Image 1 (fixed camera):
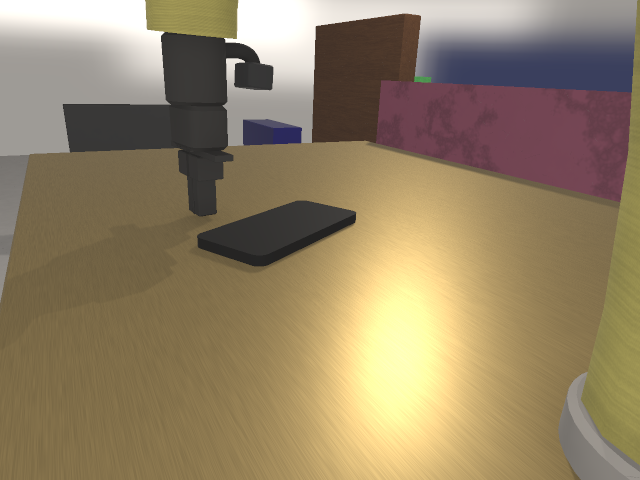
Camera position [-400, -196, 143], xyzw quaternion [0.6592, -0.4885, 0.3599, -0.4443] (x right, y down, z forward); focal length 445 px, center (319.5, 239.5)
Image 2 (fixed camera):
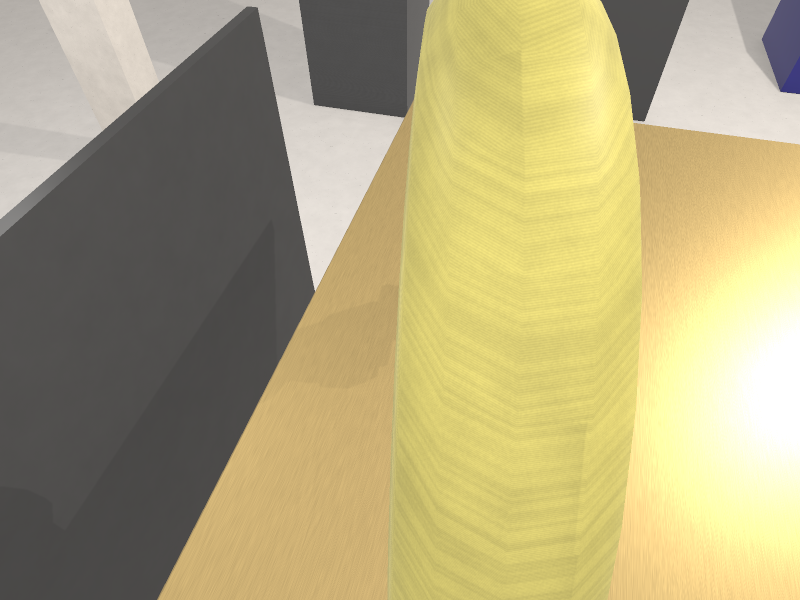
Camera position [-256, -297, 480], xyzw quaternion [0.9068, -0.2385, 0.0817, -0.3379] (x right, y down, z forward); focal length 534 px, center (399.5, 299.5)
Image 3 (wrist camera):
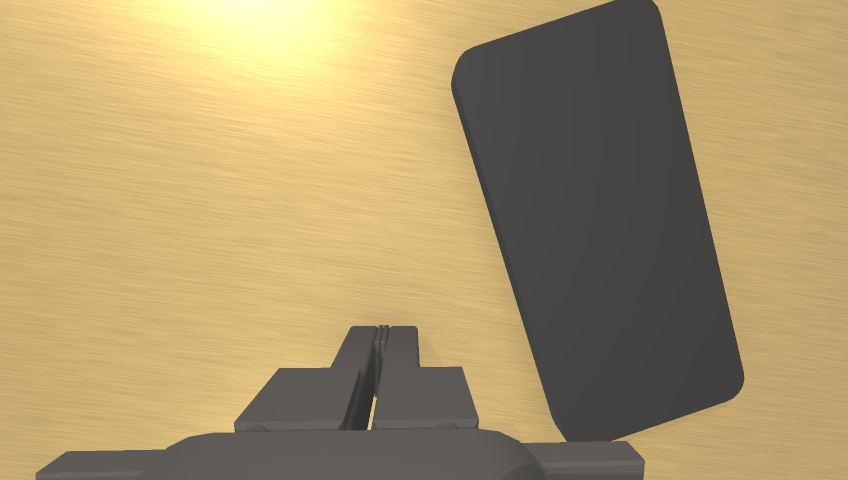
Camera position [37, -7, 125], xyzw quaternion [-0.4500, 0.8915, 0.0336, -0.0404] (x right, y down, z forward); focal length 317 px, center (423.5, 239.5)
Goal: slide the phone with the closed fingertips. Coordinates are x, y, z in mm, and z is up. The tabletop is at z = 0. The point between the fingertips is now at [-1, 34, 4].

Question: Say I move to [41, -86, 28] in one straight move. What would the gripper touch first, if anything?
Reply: Nothing
